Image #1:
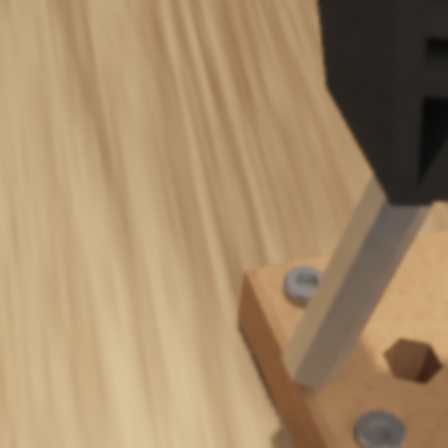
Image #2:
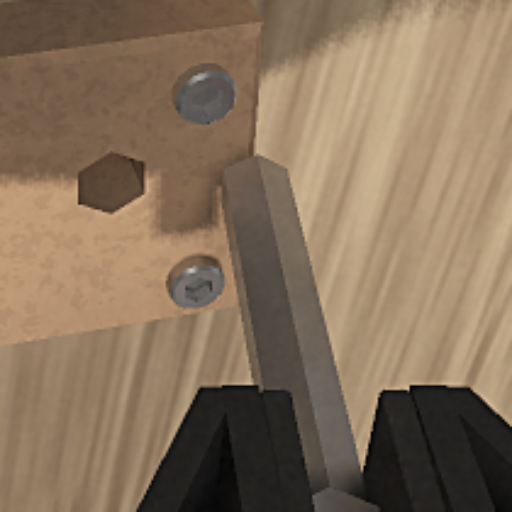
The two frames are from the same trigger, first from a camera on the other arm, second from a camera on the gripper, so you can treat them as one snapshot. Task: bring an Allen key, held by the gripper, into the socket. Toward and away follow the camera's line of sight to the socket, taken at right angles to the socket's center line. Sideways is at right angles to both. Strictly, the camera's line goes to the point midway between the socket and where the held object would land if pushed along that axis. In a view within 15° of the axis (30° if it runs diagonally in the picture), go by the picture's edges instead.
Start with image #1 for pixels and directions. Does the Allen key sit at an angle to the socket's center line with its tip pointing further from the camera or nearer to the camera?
nearer
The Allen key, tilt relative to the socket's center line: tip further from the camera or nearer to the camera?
nearer
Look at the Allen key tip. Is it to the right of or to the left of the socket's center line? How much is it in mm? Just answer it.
10.6 mm left
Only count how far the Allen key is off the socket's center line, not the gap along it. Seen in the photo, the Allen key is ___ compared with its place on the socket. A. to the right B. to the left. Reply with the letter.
B
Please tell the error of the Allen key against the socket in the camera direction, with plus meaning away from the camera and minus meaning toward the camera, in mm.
-6.8 mm
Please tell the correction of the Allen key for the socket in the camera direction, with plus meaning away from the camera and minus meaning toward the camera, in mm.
+6.8 mm
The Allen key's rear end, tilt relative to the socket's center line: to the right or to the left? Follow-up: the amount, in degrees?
9 degrees right
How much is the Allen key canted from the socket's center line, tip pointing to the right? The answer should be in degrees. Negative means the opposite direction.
-9
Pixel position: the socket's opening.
(412, 360)
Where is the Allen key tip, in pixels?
(308, 369)
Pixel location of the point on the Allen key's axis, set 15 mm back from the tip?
(358, 275)
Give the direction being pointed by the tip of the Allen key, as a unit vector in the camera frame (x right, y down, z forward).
[-0.25, 0.64, 0.73]
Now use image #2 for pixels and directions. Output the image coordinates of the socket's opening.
(111, 183)
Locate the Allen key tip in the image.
(253, 180)
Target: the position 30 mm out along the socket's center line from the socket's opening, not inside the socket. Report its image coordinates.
(215, 439)
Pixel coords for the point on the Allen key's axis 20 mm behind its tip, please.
(286, 341)
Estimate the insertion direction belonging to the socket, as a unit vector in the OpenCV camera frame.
[-0.20, -0.56, 0.80]
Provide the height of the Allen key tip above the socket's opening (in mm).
1.6
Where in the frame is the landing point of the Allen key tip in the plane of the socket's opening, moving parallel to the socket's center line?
(247, 169)
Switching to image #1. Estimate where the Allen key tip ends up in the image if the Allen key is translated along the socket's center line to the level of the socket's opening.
(306, 378)
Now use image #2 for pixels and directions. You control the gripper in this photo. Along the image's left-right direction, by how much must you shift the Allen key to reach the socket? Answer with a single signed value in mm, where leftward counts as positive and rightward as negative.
+11.4 mm
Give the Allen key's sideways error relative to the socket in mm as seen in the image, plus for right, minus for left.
+11.4 mm
